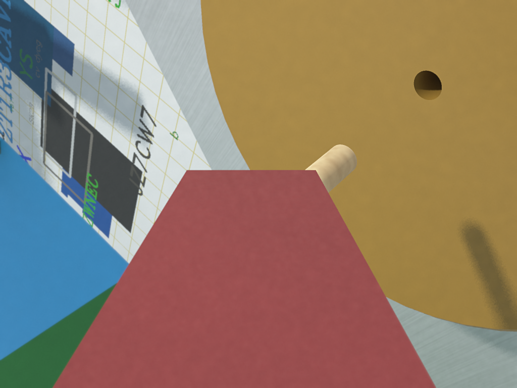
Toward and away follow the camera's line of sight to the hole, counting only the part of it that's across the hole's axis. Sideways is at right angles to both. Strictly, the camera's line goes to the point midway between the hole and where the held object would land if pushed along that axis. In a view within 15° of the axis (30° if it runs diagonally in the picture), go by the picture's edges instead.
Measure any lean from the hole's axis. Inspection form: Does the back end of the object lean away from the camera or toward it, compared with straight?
The back end leans 4° toward the camera.
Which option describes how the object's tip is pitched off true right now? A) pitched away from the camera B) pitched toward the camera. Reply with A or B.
A
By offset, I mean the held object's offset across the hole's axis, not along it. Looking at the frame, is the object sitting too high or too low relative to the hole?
Too low
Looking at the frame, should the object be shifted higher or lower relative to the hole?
Higher
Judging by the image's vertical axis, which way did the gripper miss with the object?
Down
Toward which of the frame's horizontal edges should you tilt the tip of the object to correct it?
Toward the bottom edge
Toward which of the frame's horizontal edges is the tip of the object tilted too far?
Toward the top edge
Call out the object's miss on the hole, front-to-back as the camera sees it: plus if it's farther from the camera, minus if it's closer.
+2 mm
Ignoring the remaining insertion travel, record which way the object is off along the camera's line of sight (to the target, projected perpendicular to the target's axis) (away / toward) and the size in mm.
Away, 2 mm
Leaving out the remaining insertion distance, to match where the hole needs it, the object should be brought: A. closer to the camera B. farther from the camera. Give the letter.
A
